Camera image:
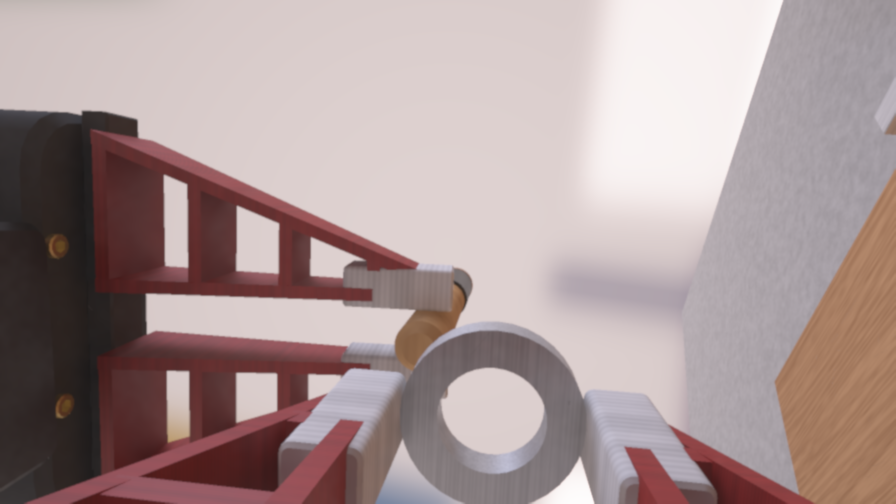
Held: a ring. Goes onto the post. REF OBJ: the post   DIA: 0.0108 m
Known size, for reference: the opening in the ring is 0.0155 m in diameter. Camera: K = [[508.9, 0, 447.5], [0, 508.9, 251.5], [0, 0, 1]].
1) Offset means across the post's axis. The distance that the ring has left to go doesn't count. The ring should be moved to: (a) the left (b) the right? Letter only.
a
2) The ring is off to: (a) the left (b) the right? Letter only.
b
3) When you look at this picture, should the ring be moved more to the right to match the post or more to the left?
left
